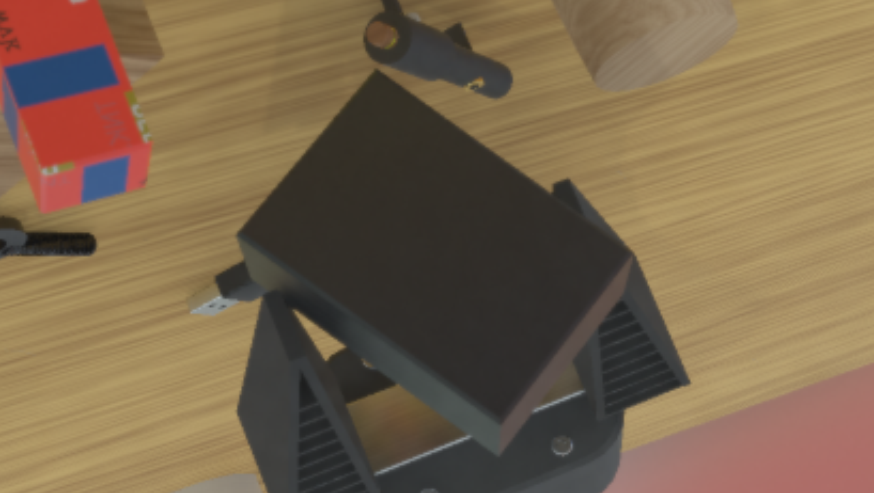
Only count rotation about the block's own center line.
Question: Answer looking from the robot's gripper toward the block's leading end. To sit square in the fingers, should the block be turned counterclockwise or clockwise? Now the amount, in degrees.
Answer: 31.6° counterclockwise
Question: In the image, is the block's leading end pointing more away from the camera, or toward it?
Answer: toward
